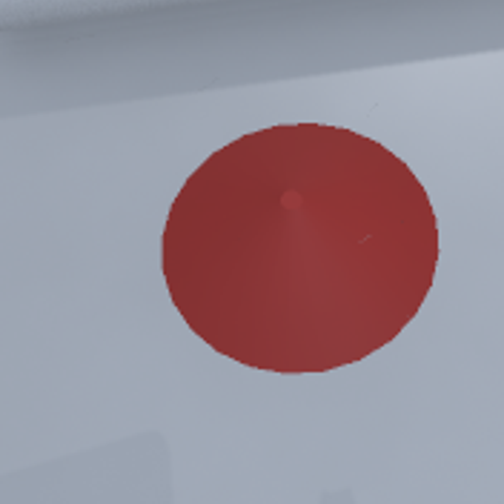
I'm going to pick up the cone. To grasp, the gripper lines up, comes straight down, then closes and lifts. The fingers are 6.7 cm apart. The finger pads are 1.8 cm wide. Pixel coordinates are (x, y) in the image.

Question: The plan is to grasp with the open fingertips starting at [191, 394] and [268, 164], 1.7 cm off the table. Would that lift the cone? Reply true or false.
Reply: false
